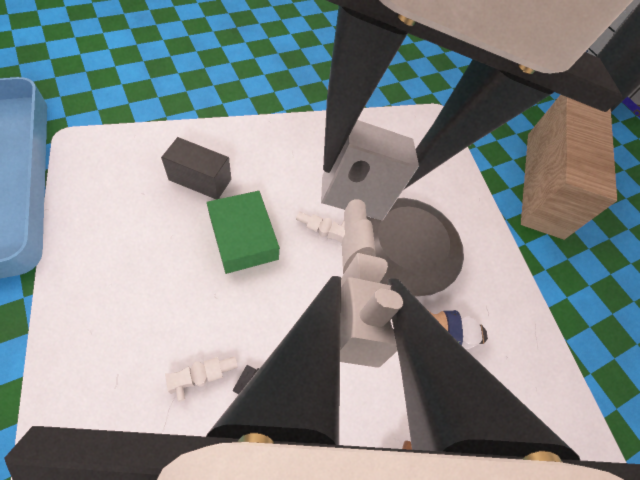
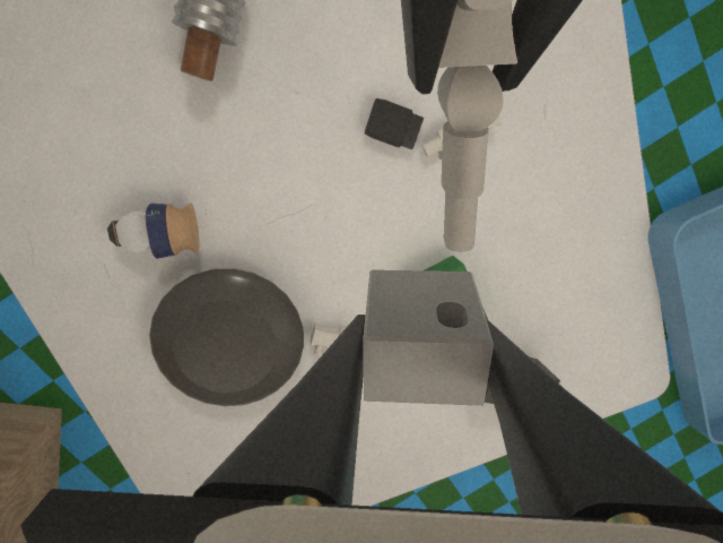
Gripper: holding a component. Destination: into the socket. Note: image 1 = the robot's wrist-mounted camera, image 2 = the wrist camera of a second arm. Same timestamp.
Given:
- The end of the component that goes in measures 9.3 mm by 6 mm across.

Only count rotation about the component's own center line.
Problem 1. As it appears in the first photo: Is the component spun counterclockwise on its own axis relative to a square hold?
No
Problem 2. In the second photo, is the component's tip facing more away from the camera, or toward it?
Away
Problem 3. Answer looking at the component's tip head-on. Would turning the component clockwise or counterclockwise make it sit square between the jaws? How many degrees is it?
Clockwise, 19°
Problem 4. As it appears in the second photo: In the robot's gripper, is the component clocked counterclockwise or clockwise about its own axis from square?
Clockwise
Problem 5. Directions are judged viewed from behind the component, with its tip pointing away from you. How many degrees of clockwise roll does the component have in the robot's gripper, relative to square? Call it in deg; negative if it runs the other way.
19
